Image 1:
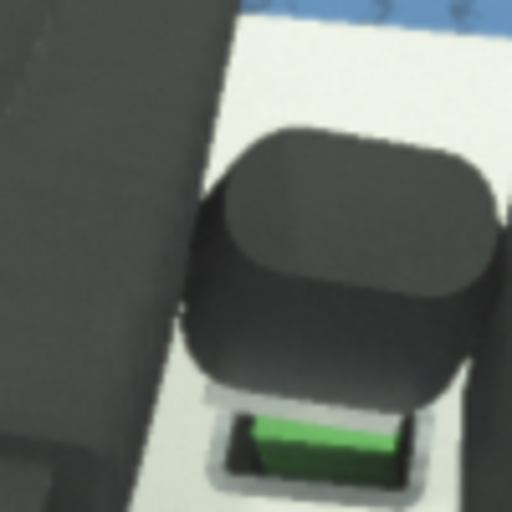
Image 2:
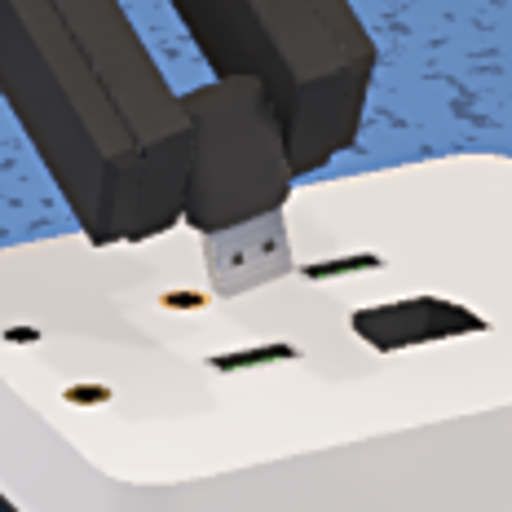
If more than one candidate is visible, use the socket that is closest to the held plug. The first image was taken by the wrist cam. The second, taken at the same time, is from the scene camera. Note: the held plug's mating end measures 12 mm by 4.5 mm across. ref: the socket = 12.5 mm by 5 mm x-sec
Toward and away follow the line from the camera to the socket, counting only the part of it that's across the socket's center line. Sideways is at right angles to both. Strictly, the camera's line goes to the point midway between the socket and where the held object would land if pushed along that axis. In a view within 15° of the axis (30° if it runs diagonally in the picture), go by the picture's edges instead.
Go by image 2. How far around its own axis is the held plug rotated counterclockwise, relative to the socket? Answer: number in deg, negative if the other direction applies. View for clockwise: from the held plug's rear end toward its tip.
0

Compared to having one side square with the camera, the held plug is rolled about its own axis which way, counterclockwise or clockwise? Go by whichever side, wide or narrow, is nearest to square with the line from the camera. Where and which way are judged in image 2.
Counterclockwise

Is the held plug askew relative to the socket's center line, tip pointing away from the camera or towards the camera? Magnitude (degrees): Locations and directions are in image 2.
Away, 5°

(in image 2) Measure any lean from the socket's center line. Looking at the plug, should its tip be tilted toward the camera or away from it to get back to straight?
toward
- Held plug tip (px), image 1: (305, 383)
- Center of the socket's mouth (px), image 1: (321, 443)
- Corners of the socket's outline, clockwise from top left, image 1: (237, 395), (419, 413), (407, 493), (221, 474)
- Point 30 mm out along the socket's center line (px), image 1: (275, 285)
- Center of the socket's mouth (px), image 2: (253, 357)
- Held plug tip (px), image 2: (253, 281)
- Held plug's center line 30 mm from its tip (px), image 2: (215, 97)
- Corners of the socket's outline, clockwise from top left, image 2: (208, 359), (283, 342), (298, 355), (223, 372)
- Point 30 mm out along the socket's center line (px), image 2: (251, 167)
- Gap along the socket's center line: 12.3 mm
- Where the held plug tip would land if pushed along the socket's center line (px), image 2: (253, 357)
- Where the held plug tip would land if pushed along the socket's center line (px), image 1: (322, 441)

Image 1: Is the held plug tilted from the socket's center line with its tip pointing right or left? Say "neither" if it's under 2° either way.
Left

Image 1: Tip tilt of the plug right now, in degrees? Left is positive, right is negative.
+10°
